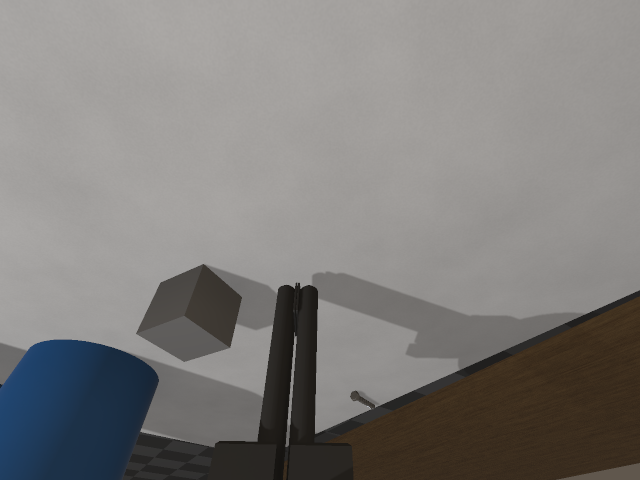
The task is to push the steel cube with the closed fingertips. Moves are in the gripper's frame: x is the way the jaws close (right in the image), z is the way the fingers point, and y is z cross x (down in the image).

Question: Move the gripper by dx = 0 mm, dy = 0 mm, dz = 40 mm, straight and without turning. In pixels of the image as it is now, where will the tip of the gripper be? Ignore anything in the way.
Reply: (303, 237)

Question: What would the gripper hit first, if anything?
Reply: The table

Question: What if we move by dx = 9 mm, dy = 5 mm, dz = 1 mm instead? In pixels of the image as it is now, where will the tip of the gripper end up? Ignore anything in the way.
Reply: (319, 301)

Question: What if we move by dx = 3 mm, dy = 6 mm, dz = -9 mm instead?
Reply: (305, 321)

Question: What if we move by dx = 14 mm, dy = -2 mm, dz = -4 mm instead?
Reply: (329, 302)

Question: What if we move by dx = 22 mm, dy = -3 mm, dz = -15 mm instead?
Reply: (349, 323)

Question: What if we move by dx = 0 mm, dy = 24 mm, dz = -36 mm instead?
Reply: (295, 399)
